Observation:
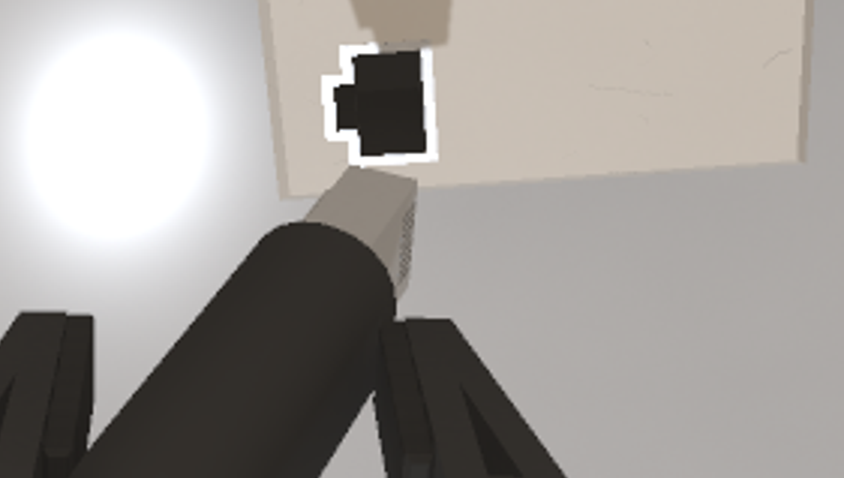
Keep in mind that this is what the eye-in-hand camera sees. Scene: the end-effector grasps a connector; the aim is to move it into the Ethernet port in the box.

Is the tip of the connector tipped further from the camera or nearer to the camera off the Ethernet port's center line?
Further
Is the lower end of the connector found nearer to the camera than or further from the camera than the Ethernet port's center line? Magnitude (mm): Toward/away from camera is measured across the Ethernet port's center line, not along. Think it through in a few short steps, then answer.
Tip at (380, 224), Ethernet port at (389, 104)
Gap along the axis ≈ 21.3 mm
Pushed straight in, it lands at (373, 117)
Its miss has a component of 11.5 px further from the camera
Scale that way ≈ 8.42 px/mm
Offset = 11.5 / 8.42 = 1.4 mm
=> 1.4 mm further
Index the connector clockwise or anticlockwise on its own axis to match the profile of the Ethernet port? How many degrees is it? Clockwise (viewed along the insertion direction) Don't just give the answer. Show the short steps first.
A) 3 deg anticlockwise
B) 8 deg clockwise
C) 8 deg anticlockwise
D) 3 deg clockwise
Across its tip, its midline runs from (337, 213) to (425, 235)
Matched to the Ethernet port, that would run from (337, 218) to (425, 229)
So it's rolled about 8° clockwise
=> C
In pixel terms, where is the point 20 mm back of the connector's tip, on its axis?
(301, 334)
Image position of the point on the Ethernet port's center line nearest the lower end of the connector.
(399, 210)
